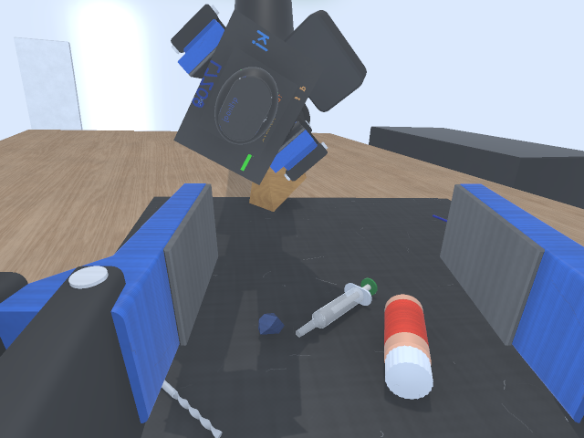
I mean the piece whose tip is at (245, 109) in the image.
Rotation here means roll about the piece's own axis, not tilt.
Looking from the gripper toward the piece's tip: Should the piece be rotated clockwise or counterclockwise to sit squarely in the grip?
counterclockwise
